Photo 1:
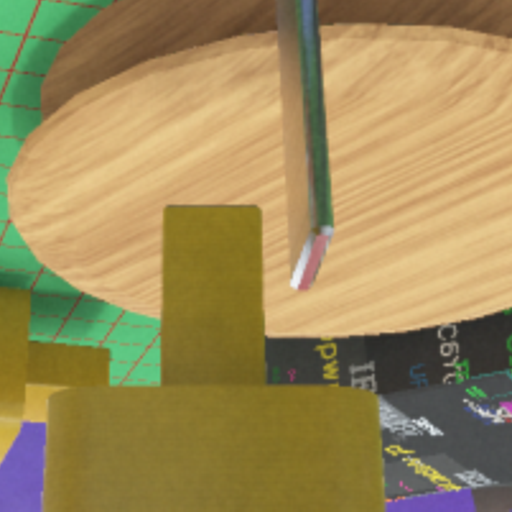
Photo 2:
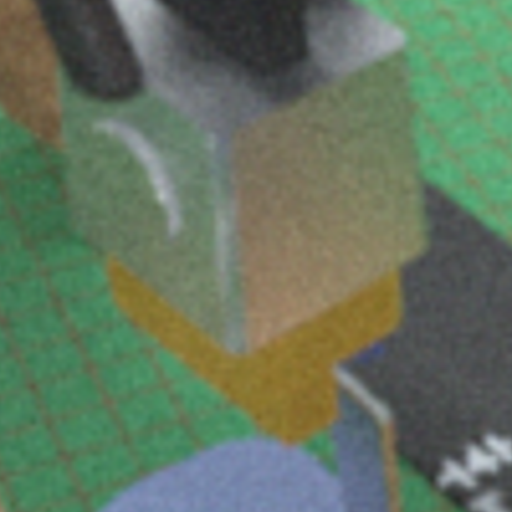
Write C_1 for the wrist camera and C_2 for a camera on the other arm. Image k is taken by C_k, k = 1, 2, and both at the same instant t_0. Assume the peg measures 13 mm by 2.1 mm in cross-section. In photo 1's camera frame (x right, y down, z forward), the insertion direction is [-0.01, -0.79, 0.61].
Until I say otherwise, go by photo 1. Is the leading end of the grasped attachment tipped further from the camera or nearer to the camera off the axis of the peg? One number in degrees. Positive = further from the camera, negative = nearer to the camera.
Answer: -4.7
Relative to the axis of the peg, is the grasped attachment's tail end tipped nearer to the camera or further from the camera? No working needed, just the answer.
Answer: Further
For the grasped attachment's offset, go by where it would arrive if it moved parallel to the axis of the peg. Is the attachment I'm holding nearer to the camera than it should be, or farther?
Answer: It's nearer than it should be.
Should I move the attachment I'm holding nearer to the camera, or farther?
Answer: I should move it farther.
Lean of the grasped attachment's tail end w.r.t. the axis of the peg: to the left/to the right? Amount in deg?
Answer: Left, 0.9°
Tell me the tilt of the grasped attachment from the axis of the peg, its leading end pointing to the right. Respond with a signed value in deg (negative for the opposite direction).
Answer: 0.9
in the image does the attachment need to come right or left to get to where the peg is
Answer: right
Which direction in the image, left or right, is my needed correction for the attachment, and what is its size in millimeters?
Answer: Right, 9 mm
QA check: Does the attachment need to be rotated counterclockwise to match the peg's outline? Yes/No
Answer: No
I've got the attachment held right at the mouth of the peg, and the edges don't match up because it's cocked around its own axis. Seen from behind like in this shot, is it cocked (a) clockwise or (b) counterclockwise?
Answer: b
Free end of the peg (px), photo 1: (312, 263)
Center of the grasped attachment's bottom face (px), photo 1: (212, 244)
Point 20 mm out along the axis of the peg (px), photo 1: (327, 499)
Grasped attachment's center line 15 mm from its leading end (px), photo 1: (213, 428)
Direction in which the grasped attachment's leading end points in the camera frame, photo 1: [0.00, -0.84, 0.55]
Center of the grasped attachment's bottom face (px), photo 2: (267, 395)
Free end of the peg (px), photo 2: (357, 390)
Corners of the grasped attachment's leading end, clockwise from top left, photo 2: (193, 371), (245, 340), (341, 419), (289, 452)
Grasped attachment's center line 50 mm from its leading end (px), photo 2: (234, 71)
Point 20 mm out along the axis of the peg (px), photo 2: (343, 264)
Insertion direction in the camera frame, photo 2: [-0.05, 0.79, 0.62]
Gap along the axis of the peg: 1 mm
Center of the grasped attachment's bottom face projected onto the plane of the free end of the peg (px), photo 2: (267, 400)
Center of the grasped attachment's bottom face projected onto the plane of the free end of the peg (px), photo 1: (212, 234)
